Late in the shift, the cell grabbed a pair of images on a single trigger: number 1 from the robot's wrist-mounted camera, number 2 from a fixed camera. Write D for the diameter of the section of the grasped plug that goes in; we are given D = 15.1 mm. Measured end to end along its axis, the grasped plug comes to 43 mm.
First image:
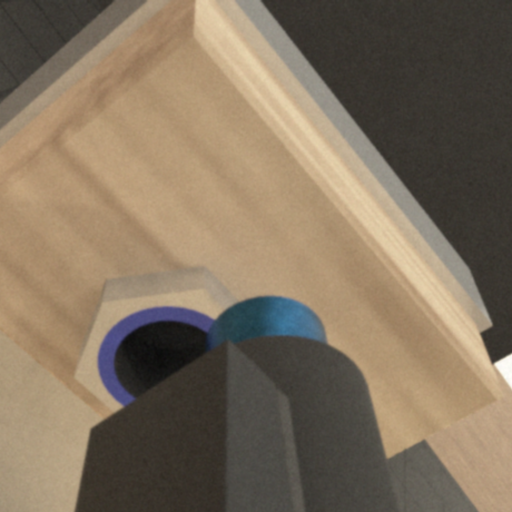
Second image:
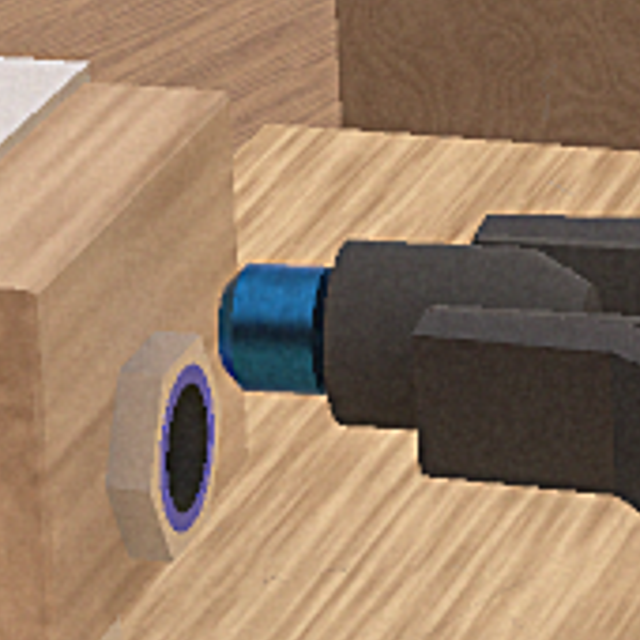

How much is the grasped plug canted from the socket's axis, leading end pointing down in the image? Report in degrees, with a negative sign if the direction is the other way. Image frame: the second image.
1.6

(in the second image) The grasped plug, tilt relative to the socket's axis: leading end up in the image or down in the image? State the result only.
down

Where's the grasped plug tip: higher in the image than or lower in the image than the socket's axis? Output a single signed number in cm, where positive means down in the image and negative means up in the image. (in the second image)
-1.48

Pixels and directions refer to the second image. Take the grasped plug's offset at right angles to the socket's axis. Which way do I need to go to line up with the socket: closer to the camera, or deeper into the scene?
Deeper into the scene.

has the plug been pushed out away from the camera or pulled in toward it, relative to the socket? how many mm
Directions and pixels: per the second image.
pulled in toward the camera, 6.1 mm

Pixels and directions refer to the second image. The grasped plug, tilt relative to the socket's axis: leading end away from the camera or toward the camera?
toward

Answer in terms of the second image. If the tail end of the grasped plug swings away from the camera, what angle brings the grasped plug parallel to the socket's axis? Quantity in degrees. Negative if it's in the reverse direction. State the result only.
-2.9
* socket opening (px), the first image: [169, 365]
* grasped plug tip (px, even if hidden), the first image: [264, 333]
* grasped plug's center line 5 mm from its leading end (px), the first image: [267, 358]
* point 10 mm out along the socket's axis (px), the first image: [166, 413]
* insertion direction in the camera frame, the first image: [0.04, -0.59, 0.81]
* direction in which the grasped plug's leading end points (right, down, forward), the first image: [0.00, -0.62, 0.78]
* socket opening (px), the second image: [187, 448]
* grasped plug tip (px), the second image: [229, 325]
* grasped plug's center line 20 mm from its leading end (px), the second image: [396, 335]
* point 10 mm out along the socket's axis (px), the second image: [267, 455]
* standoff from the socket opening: 0.60 cm
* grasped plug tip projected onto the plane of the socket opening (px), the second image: [180, 321]
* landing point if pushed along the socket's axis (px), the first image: [262, 306]
